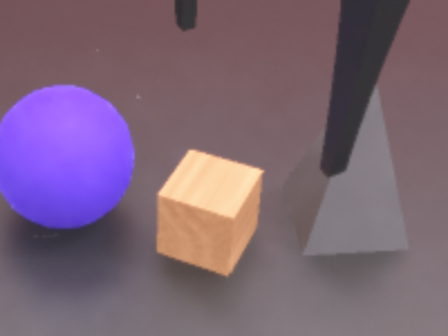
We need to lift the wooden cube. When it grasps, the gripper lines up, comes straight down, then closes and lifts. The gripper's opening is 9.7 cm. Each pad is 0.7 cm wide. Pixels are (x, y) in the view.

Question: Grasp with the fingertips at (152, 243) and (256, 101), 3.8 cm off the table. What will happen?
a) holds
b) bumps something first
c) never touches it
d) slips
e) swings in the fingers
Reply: c
